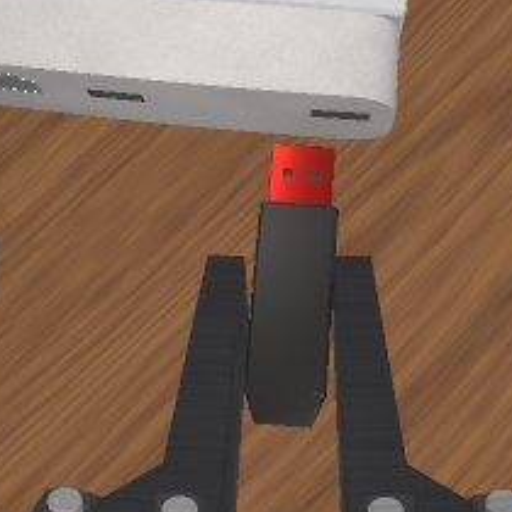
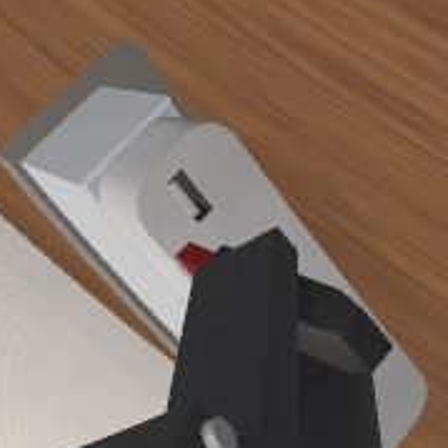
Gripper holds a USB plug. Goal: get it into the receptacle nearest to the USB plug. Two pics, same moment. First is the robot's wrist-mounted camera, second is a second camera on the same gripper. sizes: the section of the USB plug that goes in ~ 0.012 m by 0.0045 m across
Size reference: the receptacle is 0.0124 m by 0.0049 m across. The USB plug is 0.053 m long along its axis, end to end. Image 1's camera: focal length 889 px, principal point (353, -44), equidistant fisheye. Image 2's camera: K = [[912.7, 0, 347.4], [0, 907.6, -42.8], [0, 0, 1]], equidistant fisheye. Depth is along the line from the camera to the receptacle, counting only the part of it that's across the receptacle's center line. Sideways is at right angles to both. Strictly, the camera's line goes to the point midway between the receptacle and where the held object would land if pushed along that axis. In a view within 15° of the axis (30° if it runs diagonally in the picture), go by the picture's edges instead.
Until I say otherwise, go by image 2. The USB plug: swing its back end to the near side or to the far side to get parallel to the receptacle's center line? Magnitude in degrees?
0.9 degrees to the far side

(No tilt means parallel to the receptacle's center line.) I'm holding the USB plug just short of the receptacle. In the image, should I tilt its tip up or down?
Down

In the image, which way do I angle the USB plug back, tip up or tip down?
Tip down

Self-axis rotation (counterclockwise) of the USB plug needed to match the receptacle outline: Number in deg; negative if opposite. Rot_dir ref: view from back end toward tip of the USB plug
0.0

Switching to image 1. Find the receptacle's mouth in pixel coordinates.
(340, 115)

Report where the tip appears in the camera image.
(304, 148)

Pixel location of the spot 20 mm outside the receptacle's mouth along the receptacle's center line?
(333, 207)

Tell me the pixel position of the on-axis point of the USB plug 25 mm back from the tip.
(294, 275)

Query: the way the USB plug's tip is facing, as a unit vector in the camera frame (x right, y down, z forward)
[0.06, -0.86, 0.50]

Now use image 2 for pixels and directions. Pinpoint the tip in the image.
(198, 267)

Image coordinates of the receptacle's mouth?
(190, 196)

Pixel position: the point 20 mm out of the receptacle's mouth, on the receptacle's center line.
(242, 211)

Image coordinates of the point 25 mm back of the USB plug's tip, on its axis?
(267, 299)

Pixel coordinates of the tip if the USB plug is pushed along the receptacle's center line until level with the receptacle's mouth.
(170, 256)

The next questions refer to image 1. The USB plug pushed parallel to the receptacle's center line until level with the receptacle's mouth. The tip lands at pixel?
(308, 94)

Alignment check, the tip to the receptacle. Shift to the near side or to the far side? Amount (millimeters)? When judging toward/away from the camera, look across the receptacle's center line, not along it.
12 mm to the far side

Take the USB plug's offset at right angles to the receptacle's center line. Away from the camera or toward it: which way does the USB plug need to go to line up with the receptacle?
away
